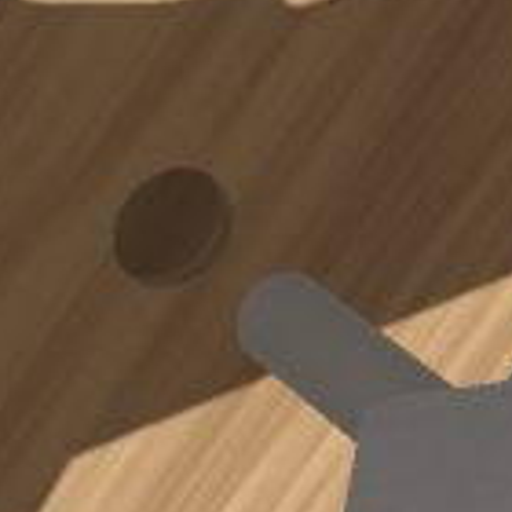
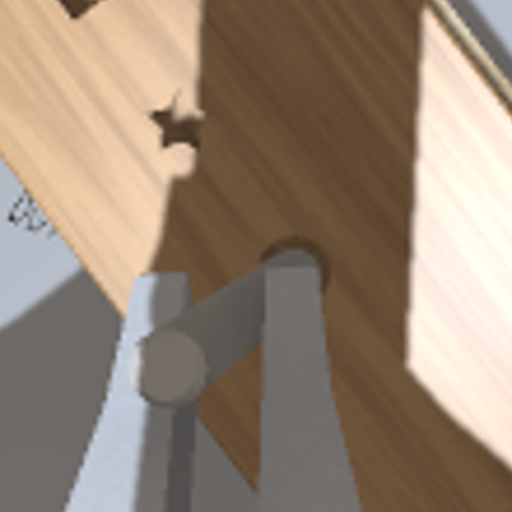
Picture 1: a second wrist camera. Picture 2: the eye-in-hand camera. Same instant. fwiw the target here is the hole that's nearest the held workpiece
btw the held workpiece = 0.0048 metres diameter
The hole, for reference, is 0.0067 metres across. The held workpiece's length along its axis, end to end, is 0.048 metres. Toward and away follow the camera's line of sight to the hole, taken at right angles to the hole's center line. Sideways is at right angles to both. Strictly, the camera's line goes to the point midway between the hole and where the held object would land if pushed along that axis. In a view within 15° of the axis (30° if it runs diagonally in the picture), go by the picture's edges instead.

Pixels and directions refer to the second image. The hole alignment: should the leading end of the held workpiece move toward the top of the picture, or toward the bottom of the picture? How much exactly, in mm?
0.9 mm down
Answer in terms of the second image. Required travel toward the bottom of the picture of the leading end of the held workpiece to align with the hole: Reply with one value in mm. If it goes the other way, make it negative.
0.9
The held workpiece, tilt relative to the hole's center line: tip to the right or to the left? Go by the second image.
right
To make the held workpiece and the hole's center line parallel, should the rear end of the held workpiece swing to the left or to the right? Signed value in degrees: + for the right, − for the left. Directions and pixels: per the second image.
5
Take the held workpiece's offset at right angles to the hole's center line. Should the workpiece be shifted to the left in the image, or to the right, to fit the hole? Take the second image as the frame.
It should be shifted to the left.
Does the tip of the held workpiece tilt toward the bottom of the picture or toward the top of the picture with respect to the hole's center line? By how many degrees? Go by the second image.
0 degrees
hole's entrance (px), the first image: [173, 228]
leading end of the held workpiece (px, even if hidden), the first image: [276, 313]
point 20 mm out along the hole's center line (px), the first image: [347, 388]
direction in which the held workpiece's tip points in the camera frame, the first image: [-0.52, -0.25, 0.81]
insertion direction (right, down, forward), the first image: [-0.54, -0.32, 0.78]
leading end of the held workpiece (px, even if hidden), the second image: [295, 276]
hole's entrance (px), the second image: [293, 272]
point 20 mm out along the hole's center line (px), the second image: [274, 301]
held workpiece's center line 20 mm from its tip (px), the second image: [252, 307]
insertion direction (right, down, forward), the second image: [0.05, 0.01, 1.00]
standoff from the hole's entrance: 10.1 mm
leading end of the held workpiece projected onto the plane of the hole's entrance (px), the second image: [304, 263]
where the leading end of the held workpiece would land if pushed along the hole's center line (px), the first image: [192, 236]
